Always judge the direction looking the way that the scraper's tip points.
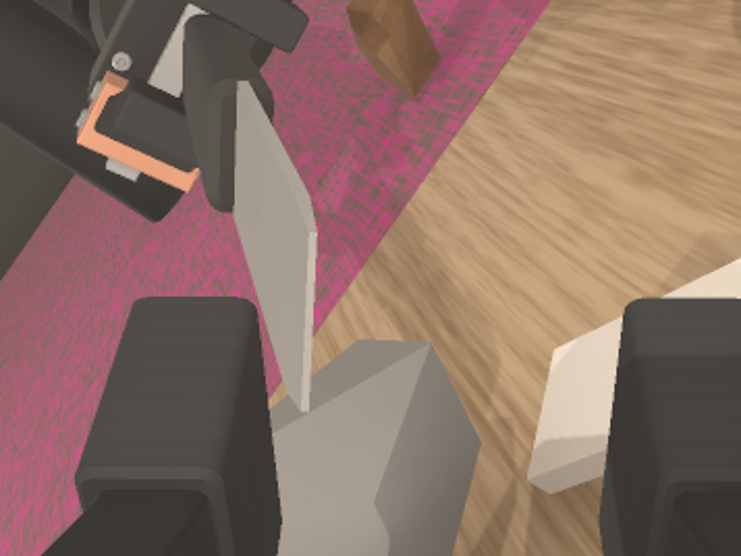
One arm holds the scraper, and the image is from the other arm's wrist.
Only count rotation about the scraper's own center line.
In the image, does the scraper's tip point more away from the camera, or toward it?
Toward
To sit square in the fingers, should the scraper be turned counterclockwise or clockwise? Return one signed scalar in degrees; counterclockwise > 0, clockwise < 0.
25
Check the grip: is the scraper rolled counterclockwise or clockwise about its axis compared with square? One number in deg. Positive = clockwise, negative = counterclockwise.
25
